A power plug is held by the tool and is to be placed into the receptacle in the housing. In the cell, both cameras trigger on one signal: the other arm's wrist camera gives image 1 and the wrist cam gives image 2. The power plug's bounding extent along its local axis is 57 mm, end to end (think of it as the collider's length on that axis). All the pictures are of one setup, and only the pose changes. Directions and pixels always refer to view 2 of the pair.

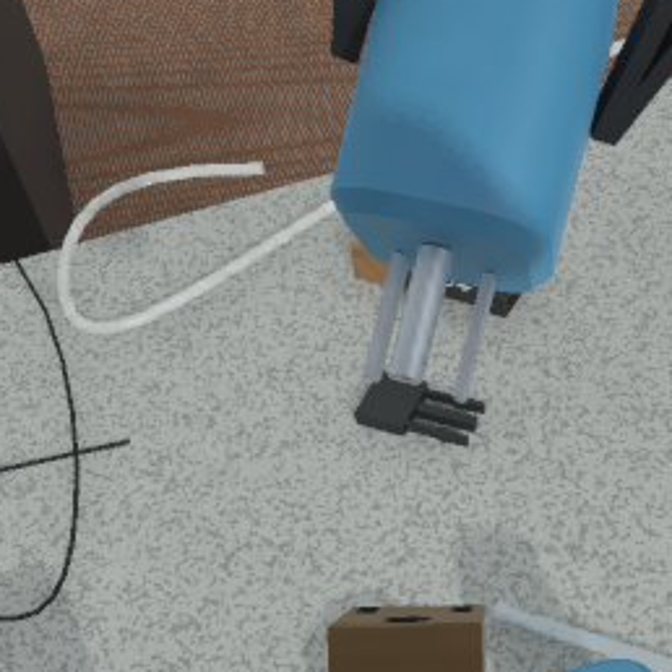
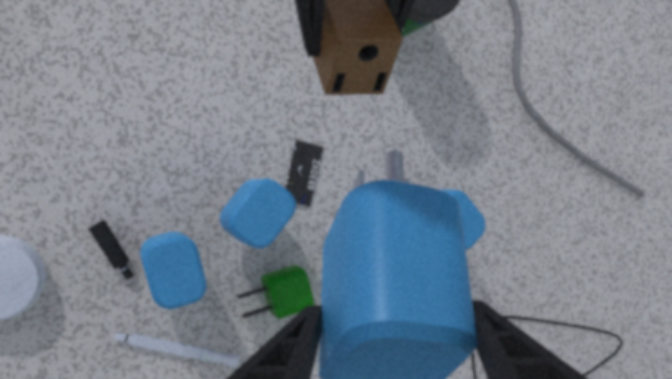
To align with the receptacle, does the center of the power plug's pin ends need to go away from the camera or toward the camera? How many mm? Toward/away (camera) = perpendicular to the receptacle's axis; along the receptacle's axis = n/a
Toward, 7.1 mm

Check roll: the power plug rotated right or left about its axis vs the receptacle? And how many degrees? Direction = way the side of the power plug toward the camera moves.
Right, 3°

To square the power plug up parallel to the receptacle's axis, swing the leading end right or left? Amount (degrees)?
Left, 14°

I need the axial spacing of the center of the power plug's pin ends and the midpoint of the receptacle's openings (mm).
29.9 mm

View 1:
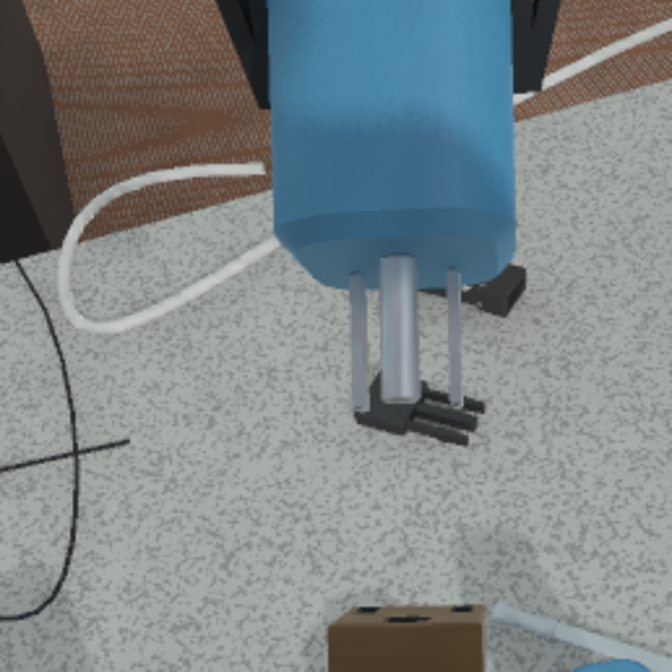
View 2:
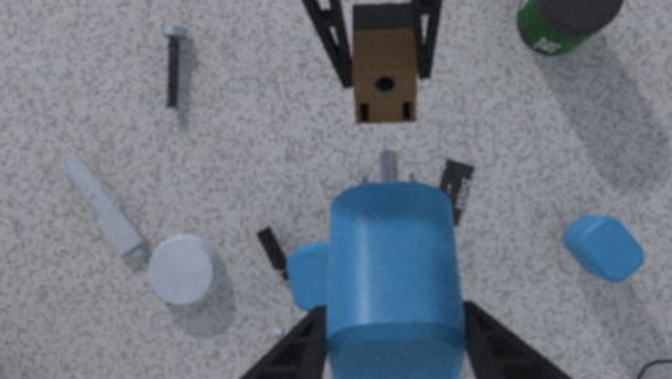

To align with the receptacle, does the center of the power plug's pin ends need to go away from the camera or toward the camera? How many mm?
0.0 mm

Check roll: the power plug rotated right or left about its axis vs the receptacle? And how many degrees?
0°

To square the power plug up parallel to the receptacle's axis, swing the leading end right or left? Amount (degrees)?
0°

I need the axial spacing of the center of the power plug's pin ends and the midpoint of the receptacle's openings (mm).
26.6 mm

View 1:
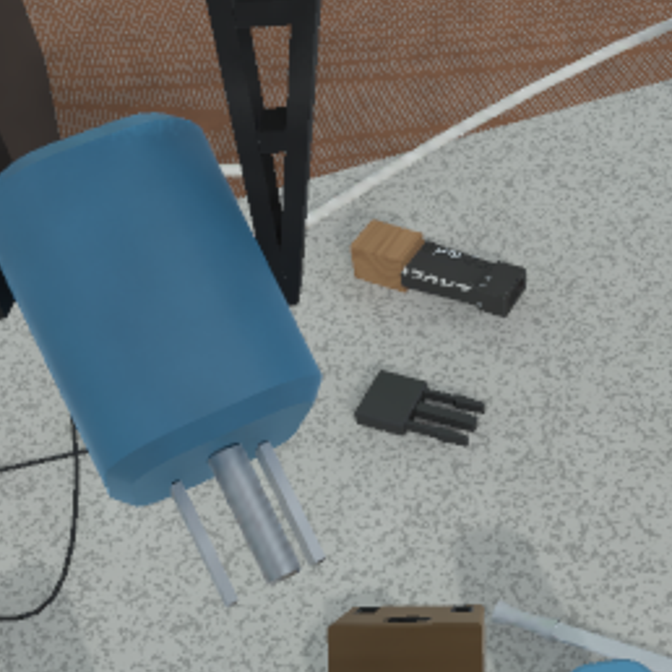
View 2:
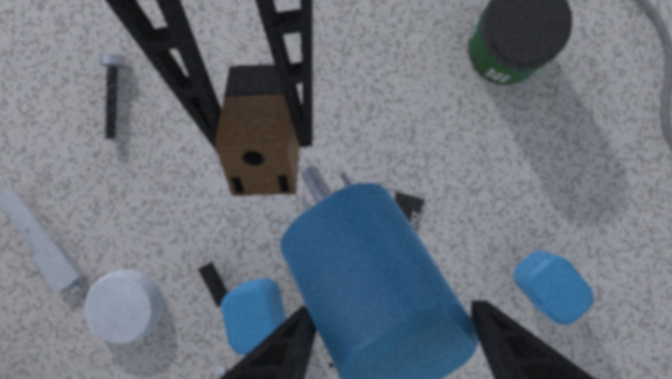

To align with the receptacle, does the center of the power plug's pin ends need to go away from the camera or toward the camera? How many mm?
Away, 3.8 mm

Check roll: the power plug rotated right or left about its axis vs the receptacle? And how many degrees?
Left, 20°

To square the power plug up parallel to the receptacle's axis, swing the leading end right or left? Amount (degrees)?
Right, 24°

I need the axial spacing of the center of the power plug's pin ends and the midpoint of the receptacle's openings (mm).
4.4 mm

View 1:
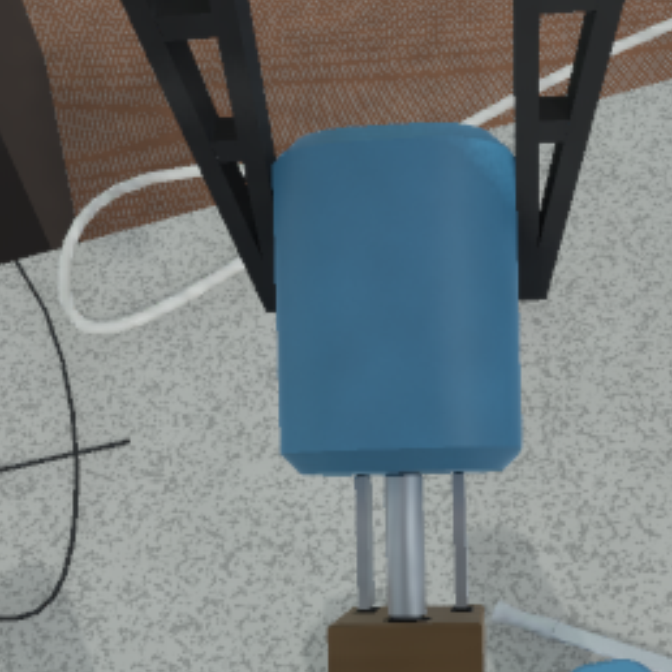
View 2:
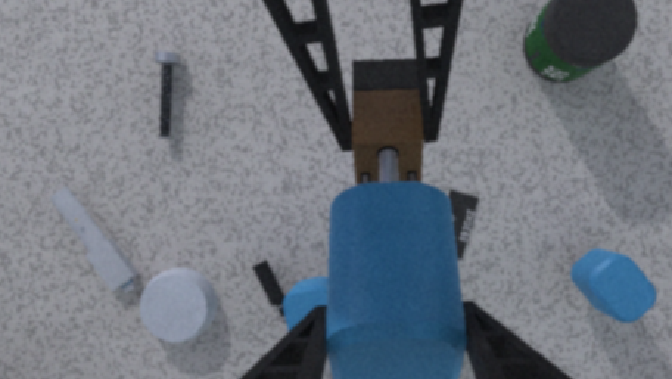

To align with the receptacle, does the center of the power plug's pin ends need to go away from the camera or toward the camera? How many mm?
0.0 mm

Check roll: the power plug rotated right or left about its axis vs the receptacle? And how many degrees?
0°

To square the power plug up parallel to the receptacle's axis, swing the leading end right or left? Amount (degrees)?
0°

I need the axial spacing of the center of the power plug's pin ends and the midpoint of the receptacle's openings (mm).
0.2 mm

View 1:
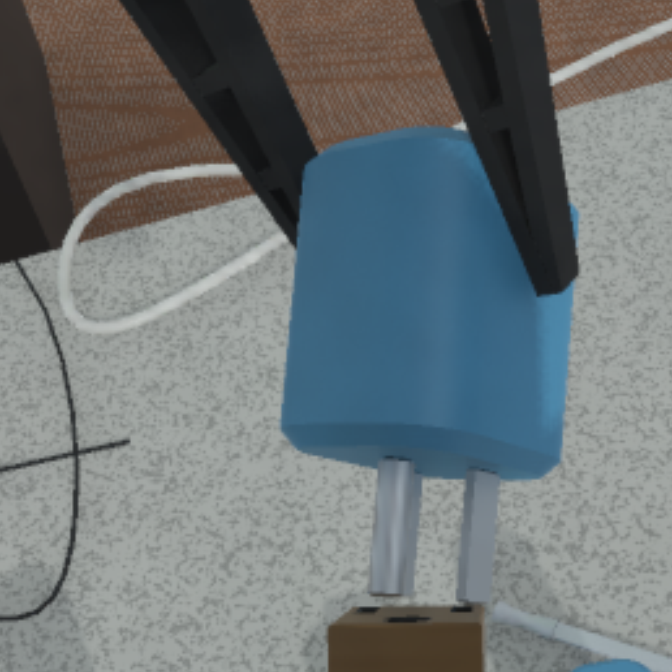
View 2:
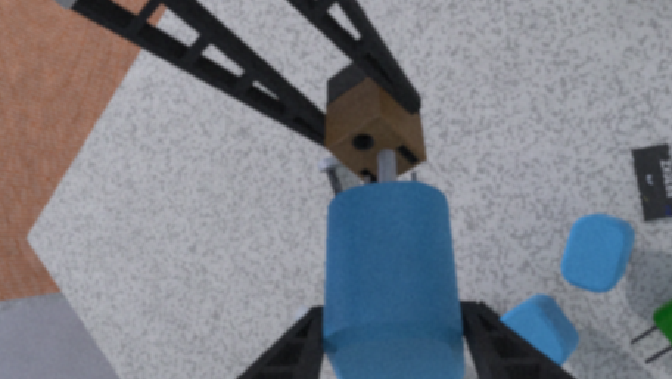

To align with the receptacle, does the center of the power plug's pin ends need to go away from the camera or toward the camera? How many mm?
Toward, 3.8 mm

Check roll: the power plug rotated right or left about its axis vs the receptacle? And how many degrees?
Right, 31°

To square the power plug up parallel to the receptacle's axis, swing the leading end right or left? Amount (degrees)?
Left, 2°

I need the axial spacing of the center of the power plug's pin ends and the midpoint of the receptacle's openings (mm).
1.5 mm
